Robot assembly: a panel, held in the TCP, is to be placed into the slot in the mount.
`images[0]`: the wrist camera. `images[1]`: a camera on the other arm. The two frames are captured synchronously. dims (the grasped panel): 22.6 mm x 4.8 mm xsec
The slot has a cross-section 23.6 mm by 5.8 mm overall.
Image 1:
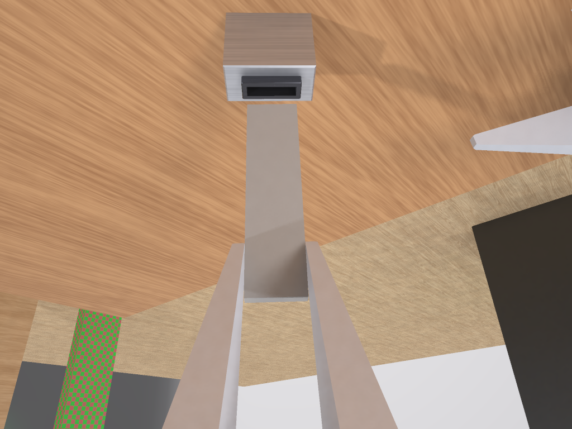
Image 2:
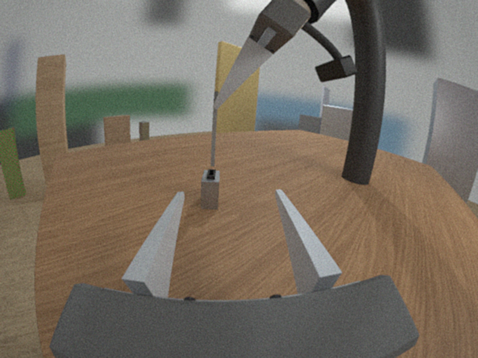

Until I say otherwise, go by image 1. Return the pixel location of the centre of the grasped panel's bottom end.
(272, 107)

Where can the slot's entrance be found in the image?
(271, 91)

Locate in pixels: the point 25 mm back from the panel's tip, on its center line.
(272, 150)

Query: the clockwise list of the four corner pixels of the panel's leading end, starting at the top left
(247, 104), (296, 103), (296, 111), (247, 111)

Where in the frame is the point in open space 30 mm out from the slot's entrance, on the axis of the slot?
(272, 140)

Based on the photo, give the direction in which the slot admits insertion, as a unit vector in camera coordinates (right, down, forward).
[-0.03, -0.87, 0.49]

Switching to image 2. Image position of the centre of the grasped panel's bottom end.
(212, 163)

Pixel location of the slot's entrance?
(211, 172)

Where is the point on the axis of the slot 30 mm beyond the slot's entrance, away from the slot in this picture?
(212, 150)

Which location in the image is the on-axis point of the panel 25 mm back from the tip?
(213, 144)

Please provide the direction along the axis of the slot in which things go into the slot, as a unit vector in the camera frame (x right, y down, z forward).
[-0.07, 0.93, 0.35]

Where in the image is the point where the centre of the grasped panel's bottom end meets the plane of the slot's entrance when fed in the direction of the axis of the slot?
(212, 172)

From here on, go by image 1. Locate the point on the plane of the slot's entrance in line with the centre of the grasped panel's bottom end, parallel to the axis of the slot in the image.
(271, 89)

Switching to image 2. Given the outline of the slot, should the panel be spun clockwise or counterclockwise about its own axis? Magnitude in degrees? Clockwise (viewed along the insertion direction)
1 deg clockwise
